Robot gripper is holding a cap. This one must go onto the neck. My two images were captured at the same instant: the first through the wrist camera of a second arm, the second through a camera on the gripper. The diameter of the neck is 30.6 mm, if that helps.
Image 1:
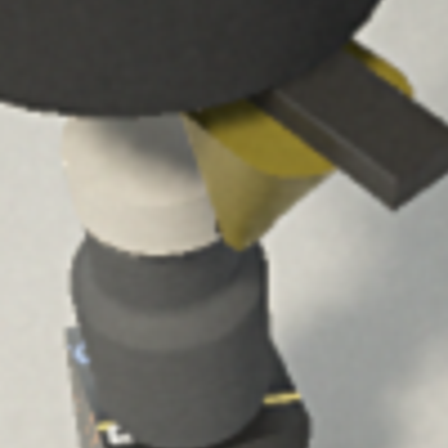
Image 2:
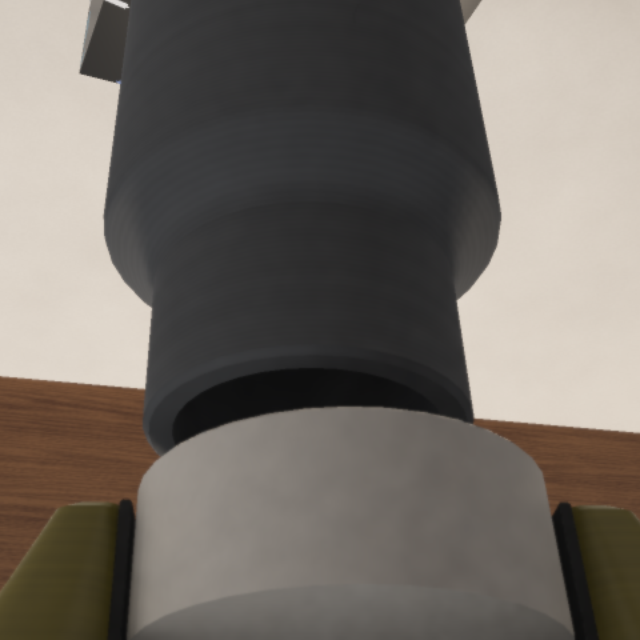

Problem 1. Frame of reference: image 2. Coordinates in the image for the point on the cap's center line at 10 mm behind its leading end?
(345, 620)
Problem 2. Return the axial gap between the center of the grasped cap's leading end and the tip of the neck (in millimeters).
6 mm
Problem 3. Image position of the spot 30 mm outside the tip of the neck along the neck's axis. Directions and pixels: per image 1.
(140, 82)
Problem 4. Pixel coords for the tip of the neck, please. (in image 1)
(157, 198)
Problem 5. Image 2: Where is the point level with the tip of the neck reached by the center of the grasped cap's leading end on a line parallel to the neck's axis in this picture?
(335, 434)
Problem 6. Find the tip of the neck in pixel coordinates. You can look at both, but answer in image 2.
(307, 435)
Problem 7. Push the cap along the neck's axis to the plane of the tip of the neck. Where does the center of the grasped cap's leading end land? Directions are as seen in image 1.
(167, 205)
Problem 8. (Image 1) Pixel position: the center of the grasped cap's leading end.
(164, 183)
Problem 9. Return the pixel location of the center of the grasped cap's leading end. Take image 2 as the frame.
(339, 500)
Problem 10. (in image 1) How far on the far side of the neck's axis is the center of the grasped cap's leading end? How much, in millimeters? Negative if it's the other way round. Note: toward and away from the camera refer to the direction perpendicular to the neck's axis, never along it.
-2
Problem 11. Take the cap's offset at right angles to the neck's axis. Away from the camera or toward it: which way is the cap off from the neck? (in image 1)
toward
